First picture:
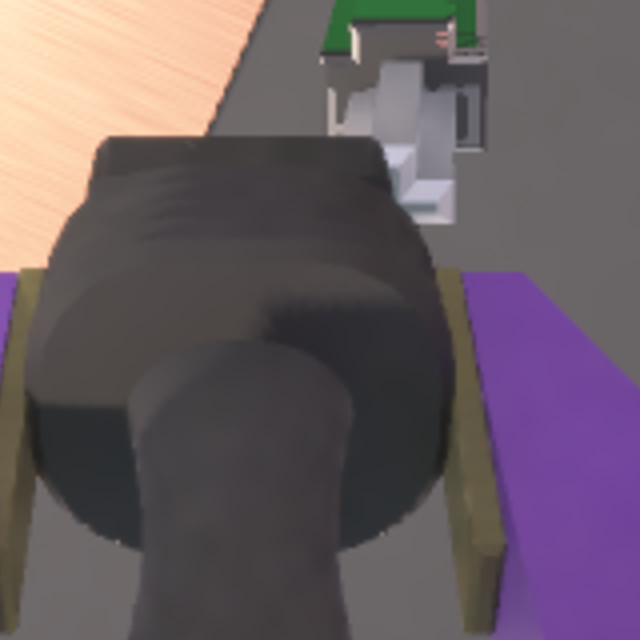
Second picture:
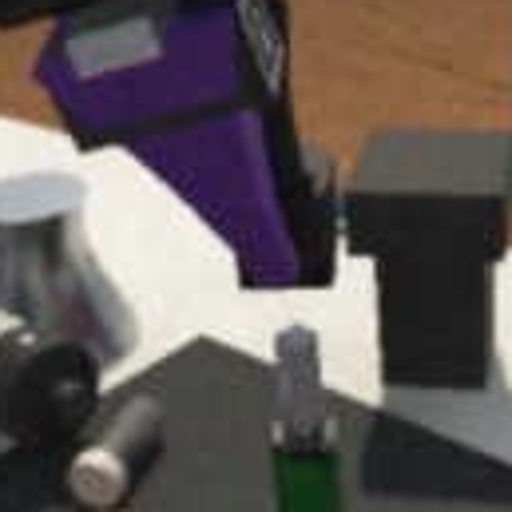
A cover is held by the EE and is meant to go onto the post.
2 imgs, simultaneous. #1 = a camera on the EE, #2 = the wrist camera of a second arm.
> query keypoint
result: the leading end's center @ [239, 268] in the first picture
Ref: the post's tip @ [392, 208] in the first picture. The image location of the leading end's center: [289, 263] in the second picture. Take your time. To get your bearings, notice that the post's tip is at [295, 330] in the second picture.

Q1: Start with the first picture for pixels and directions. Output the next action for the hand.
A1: Swing the cover's rear end 7° left, pivoting on its leading end. Roll it 3° counterclockwise, as seen from its rear end. Move the cover 9.6 mm right and 2.7 mm to the near side. Then slide it straight on.
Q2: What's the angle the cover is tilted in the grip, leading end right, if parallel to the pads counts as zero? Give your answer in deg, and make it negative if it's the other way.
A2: 0
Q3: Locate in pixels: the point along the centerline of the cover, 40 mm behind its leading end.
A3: [239, 603]
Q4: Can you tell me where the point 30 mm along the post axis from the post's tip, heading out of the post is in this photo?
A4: [372, 400]
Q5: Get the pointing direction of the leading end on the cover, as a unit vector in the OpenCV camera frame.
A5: [0.00, -0.40, 0.92]
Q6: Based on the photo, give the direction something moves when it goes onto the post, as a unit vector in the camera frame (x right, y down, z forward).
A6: [0.12, -0.40, 0.91]
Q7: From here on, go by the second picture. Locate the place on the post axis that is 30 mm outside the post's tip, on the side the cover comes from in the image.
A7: [281, 191]
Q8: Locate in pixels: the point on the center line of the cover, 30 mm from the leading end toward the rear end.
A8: [275, 130]
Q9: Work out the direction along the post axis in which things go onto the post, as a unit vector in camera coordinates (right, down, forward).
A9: [0.06, 0.84, 0.54]
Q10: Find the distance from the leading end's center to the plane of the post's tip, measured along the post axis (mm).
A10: 9.7 mm
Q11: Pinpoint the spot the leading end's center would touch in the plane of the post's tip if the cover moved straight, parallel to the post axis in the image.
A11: [293, 305]
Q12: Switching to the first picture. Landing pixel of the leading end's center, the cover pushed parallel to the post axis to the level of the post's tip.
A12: [255, 216]
